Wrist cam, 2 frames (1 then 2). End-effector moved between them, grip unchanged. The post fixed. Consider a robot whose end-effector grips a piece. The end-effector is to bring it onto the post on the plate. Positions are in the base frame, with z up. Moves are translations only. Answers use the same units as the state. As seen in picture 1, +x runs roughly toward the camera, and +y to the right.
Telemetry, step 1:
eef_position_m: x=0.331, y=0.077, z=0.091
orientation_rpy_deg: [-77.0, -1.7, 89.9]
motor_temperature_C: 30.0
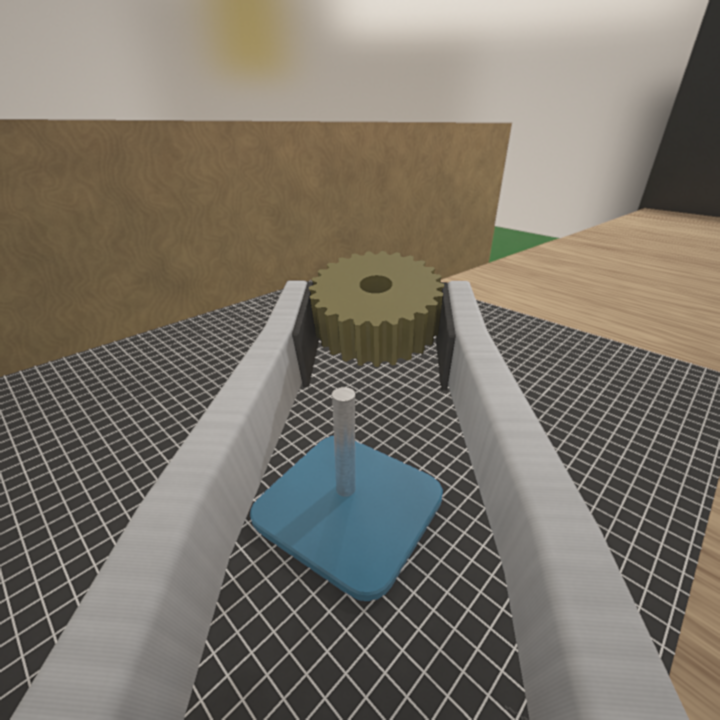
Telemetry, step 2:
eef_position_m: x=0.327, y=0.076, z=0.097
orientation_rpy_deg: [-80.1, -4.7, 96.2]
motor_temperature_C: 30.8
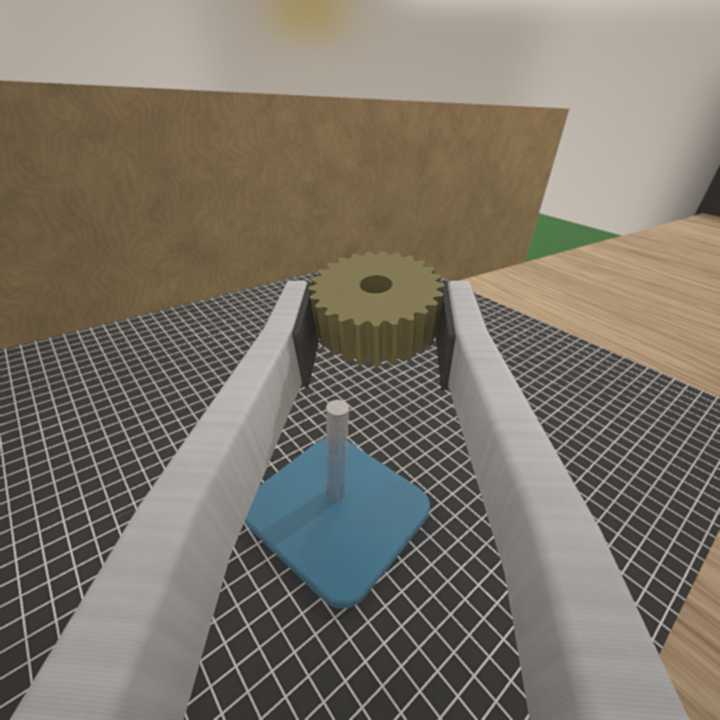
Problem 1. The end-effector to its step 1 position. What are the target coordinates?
x=0.331, y=0.077, z=0.091
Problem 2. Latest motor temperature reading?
30.8 C
